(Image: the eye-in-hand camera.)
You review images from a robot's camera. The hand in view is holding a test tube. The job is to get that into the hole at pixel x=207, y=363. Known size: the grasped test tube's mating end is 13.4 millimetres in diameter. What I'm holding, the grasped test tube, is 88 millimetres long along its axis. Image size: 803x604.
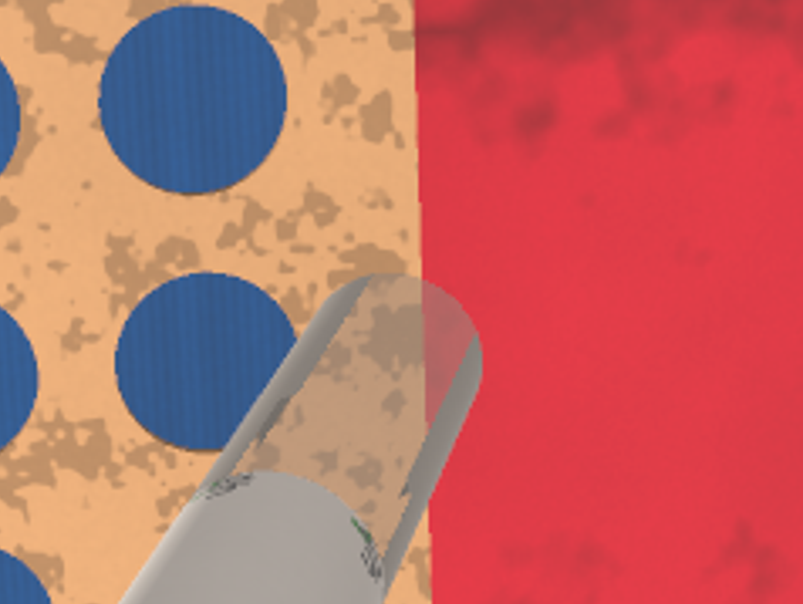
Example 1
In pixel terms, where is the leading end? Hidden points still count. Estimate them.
[395, 355]
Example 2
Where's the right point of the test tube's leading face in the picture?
[475, 362]
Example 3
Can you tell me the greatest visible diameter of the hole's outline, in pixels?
185
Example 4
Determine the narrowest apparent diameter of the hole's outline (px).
180
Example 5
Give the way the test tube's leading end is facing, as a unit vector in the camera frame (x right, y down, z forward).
[0.26, -0.35, 0.90]
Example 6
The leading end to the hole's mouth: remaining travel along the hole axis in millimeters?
Hard to tell when looking along the axis: about 9 to 31 mm. A look from the side would help.
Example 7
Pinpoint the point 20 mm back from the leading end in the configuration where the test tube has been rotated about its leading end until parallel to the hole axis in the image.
[429, 415]
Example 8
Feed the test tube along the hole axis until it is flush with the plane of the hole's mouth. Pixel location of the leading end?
[360, 294]
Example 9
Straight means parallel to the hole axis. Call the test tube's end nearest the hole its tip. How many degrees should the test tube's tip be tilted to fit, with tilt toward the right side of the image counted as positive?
-16°
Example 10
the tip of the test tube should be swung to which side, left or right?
left
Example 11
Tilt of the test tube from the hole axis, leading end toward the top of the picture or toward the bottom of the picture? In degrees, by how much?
7 degrees up
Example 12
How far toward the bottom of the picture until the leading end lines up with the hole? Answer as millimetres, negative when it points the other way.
5.9
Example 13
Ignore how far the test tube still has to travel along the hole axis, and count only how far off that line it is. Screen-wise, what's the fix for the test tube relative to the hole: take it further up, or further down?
Take it further down on the screen.
